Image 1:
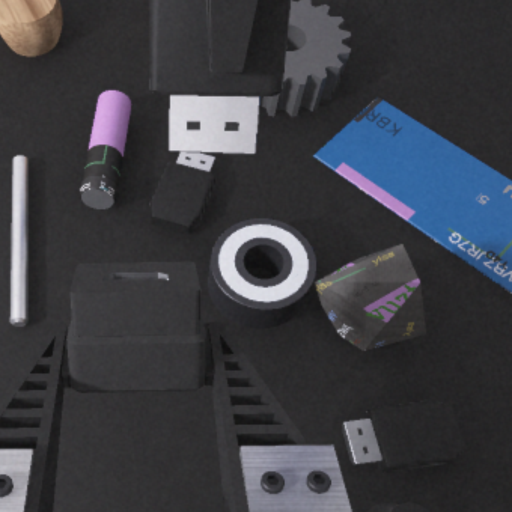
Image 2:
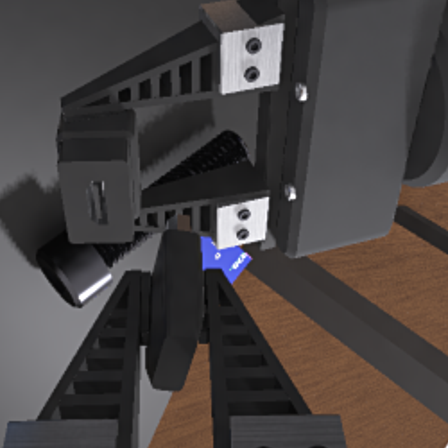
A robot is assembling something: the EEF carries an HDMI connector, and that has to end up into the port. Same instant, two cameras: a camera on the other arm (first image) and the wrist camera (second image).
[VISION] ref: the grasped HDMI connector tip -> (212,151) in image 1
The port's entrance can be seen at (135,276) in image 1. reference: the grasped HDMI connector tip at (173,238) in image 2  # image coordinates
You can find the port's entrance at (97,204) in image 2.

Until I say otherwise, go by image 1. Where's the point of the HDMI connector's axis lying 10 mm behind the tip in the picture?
(216,86)

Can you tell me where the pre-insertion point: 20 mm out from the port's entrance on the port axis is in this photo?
(133,184)

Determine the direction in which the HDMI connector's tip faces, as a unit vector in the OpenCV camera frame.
[0.01, 0.89, 0.45]

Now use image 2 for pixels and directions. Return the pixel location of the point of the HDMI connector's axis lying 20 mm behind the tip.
(173,303)

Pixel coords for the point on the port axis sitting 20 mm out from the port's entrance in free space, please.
(91,256)

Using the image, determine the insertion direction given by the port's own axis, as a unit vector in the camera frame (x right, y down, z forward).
[-0.01, -0.69, 0.72]

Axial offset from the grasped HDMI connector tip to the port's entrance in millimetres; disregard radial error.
30 mm

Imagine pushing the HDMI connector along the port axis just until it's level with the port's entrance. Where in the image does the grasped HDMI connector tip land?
(172,158)

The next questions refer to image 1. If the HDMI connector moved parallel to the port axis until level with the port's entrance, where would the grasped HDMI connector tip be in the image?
(207,313)

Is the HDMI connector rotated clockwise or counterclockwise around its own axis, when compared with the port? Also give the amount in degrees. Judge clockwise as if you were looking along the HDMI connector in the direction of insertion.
13 deg clockwise

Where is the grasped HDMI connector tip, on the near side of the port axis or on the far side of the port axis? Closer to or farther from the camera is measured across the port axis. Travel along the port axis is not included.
Near side

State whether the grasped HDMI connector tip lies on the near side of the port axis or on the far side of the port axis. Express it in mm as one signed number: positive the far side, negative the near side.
-20

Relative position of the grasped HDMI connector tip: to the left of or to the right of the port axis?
Right

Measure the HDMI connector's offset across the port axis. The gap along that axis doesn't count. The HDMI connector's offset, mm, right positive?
15 mm

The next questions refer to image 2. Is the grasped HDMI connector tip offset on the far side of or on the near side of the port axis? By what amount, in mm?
16 mm to the near side

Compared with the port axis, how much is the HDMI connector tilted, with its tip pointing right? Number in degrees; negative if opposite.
0

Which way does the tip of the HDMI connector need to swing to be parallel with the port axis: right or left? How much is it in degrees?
0 deg
